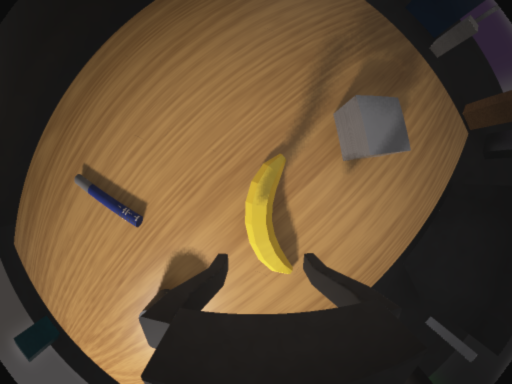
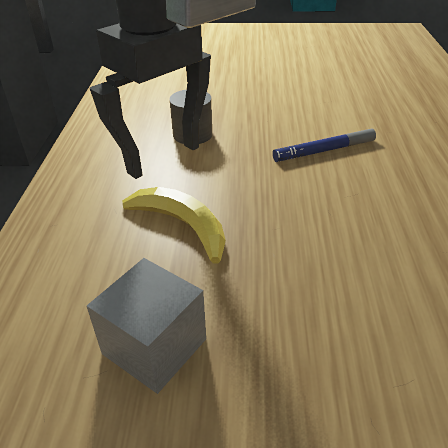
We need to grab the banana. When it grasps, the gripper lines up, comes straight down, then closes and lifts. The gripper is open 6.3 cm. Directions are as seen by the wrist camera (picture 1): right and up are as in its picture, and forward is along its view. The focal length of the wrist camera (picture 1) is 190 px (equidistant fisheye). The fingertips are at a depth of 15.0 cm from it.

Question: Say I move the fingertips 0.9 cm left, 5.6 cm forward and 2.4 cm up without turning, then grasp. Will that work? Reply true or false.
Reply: true

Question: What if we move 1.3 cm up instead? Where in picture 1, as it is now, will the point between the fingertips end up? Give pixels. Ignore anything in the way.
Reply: (266, 248)

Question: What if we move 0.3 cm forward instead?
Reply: (266, 261)
